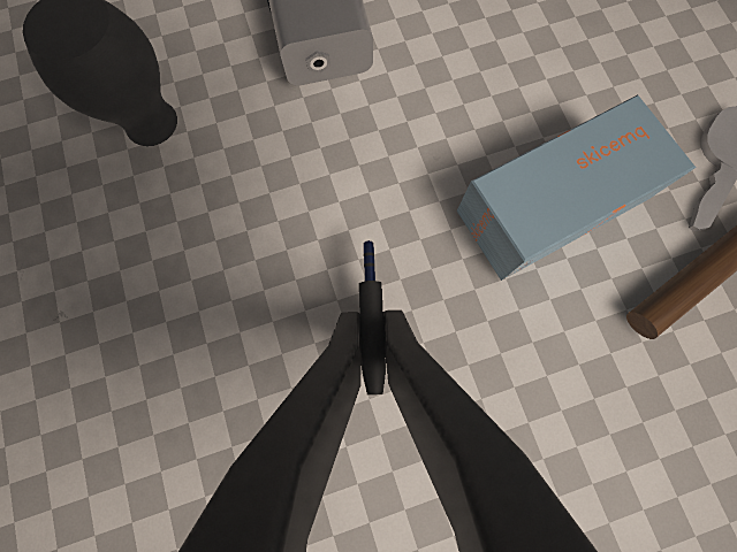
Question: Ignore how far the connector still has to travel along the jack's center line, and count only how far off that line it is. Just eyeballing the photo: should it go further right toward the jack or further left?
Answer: It should go further left.
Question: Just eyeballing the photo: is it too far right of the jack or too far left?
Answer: It's too far right.
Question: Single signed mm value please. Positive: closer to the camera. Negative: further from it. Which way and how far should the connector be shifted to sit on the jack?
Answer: -5
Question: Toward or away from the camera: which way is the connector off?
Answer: Toward the camera
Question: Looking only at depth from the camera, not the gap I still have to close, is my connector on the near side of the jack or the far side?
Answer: It's on the near side.
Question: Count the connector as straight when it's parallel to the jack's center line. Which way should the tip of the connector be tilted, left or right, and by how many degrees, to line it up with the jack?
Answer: Left, 11 degrees
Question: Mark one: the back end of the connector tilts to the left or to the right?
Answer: left
